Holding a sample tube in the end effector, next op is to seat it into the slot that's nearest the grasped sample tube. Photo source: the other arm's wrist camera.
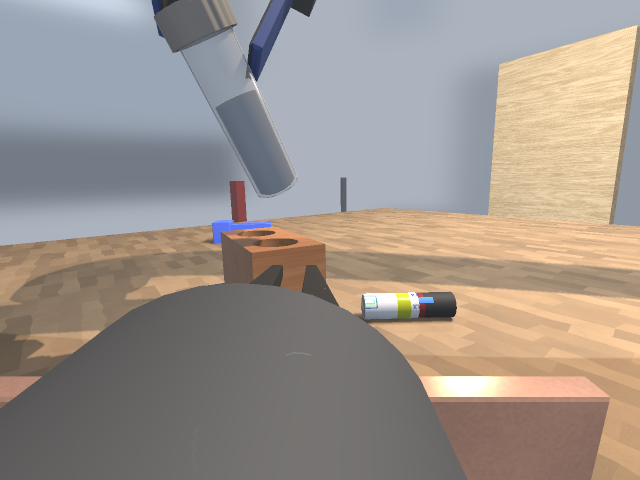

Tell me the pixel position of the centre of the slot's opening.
(275,242)
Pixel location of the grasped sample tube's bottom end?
(278,186)
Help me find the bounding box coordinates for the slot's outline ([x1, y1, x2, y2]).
[252, 238, 298, 247]
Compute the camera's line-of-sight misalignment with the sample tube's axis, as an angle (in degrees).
69°
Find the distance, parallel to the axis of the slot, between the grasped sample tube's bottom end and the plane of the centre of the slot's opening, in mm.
32.5 mm
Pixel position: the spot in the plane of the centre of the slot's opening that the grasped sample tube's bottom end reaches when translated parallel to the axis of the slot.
(280,241)
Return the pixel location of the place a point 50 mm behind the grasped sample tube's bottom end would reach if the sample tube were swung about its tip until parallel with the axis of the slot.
(274,95)
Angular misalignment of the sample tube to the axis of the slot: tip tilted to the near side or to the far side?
Far side
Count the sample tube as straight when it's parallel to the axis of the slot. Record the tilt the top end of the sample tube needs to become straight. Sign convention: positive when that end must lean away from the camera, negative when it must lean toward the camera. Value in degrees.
22°
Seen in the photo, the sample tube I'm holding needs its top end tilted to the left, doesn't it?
No
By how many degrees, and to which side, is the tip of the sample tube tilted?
22° to the right
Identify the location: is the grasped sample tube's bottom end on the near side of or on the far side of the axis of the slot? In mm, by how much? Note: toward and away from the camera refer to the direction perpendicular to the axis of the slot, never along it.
Hard to tell from this view: somewhere between 4.0 mm to the near side and 10.0 mm to the far side. I'd look again from closer, or from another side.
